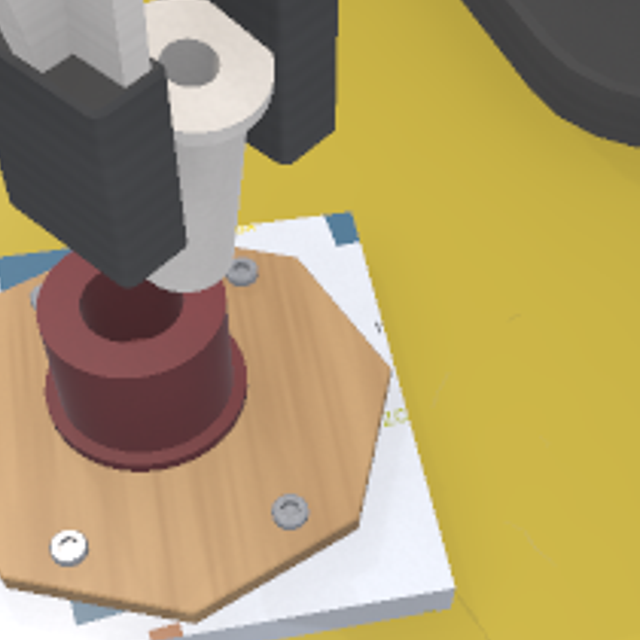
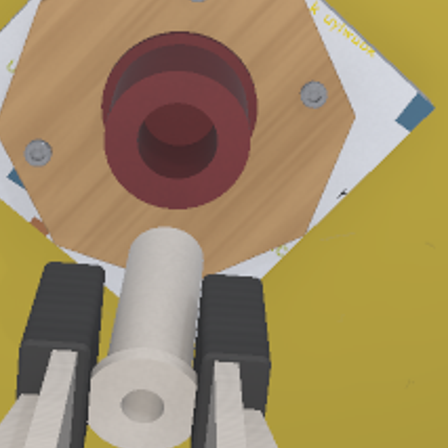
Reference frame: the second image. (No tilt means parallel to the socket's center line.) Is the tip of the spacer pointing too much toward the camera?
Yes

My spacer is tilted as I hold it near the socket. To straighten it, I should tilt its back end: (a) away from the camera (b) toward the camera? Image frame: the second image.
b

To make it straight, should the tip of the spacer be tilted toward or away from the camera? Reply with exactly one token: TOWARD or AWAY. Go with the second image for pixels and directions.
AWAY

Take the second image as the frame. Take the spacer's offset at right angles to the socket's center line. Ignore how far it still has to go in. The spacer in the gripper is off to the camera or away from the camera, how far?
Away from the camera, 12.3 mm.

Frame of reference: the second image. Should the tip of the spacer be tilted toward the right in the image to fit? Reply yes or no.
no

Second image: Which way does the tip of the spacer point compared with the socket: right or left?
Right
